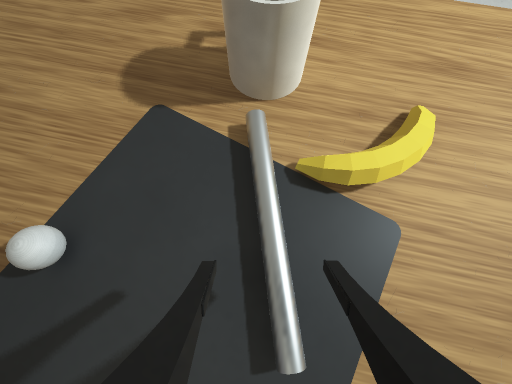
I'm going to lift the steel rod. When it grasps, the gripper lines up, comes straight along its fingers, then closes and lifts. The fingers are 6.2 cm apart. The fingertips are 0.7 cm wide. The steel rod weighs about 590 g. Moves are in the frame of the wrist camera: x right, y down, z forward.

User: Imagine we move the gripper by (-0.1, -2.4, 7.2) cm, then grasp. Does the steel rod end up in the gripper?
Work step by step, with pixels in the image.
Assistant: Open fingertips: (229, 212) and (298, 212)
Their height above the table: 0.7 cm
Way in: clear.
The fingers overlap it by 2.0 cm from their tips.
Width at the pads: 2.1 cm
Once gripped, the pads press on it about 5° from head-on.
Weight: about 590 g
Center of mass: (269, 218)
The pads can hold that.
Answer: Yes.
